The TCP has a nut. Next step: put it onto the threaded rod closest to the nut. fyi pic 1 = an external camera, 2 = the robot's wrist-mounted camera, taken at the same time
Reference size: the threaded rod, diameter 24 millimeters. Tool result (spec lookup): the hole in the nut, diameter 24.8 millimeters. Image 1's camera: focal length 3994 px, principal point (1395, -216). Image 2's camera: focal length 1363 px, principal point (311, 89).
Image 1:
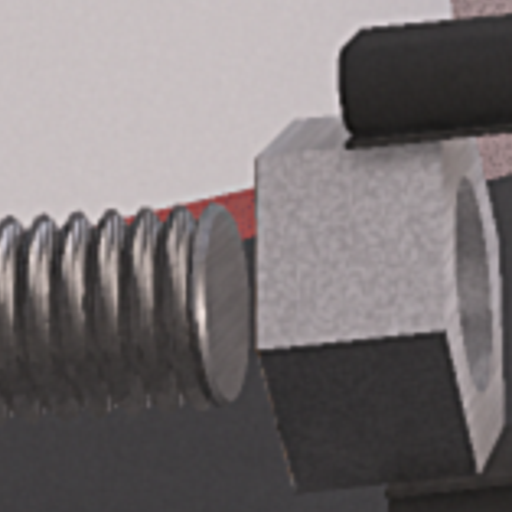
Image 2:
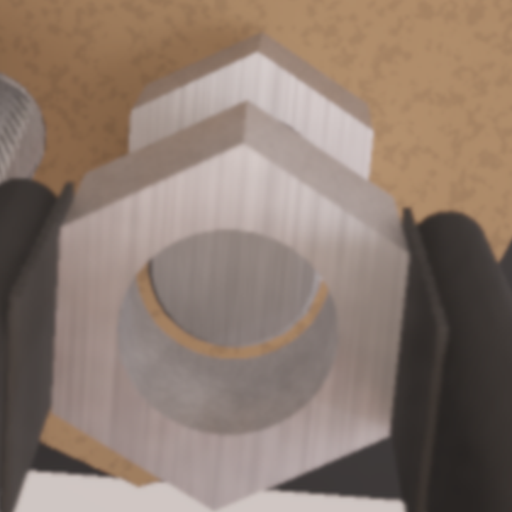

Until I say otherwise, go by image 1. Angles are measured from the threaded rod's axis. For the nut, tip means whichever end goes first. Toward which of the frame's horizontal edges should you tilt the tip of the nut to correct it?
Toward the top edge

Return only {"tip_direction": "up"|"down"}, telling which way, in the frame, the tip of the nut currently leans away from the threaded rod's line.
{"tip_direction": "down"}

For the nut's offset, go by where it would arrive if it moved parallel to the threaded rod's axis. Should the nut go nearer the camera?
No

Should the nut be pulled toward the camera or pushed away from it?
pushed
